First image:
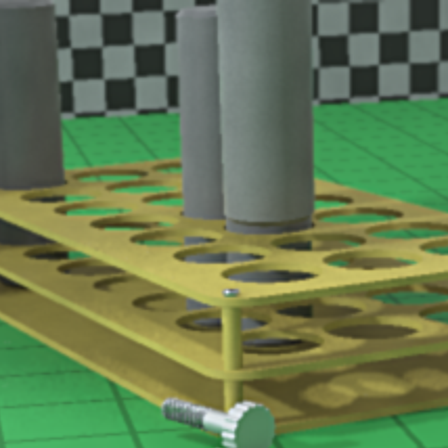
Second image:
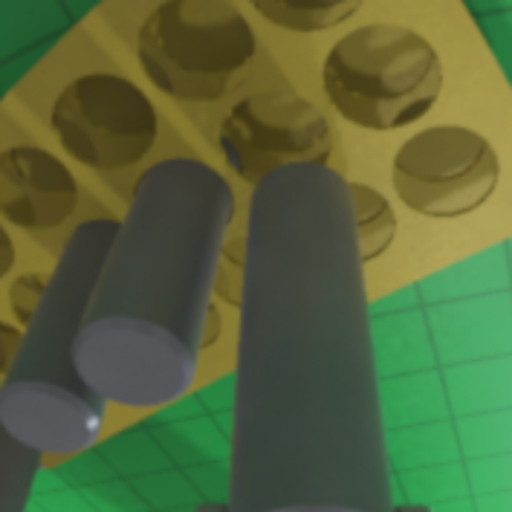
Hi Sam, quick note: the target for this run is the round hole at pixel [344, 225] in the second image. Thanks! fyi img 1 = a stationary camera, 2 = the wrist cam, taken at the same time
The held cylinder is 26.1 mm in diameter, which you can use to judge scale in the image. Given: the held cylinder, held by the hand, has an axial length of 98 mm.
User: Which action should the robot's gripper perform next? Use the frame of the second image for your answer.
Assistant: Tilt the held cylinder's tail end 3.3° left, pivoting on its tip. Move the held cylinder 11 mm right and 12 mm away from the camera. Then push it straight in.

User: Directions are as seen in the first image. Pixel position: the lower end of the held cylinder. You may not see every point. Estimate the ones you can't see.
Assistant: (269, 217)

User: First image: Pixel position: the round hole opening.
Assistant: (221, 254)

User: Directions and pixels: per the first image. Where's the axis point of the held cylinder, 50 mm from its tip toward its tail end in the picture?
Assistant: (265, 38)

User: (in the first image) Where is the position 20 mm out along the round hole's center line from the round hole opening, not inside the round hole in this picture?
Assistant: (219, 183)

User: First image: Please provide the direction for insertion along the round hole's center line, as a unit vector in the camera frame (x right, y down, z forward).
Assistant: [0.04, 0.93, 0.36]

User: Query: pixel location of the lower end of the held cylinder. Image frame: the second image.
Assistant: (302, 202)

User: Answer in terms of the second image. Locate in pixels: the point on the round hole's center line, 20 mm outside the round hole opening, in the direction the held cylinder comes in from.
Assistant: (344, 269)

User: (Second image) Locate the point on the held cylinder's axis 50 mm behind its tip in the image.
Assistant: (305, 338)

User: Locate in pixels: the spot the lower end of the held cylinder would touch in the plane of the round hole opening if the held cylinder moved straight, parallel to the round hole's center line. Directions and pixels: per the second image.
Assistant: (303, 186)

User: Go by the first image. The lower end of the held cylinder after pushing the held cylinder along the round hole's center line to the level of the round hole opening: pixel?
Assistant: (270, 246)
